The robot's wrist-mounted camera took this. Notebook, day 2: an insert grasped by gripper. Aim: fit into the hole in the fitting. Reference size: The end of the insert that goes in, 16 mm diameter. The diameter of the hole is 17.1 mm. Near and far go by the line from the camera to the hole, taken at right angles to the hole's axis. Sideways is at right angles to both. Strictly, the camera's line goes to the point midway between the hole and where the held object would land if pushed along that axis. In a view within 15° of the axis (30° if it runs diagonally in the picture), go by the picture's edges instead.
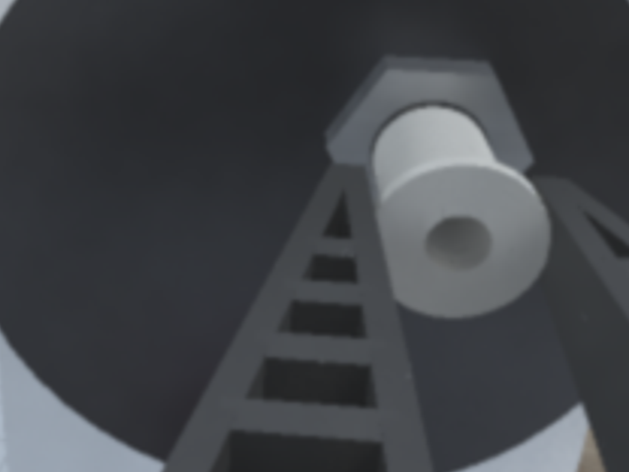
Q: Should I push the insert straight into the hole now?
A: Yes. It's lined up and straight, so guide it straight in.

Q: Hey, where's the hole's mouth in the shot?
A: [429, 154]

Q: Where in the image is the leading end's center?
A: [430, 158]

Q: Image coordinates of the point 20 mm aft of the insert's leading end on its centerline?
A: [455, 237]

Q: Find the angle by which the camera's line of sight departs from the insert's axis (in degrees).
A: 30°

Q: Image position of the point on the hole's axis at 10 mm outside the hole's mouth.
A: [440, 189]

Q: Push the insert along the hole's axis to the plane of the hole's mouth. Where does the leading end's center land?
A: [428, 152]

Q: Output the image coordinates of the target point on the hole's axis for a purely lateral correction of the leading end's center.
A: [431, 160]

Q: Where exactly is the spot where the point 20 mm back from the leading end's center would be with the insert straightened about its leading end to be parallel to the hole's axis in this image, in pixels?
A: [454, 236]
